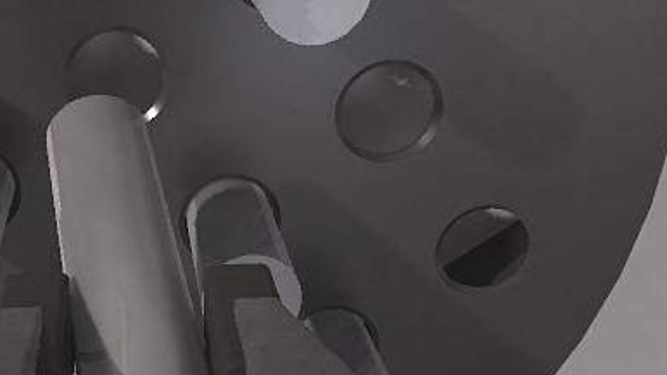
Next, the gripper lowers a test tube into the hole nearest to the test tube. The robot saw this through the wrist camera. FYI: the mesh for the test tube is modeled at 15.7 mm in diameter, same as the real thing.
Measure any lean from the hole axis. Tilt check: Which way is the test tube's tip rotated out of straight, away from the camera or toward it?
The tip is rotated 19° toward the camera.
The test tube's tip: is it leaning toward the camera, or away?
toward
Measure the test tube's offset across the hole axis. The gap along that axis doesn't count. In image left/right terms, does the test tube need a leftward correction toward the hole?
No
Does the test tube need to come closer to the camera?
Yes.
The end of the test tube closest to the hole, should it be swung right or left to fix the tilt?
It should be swung right.
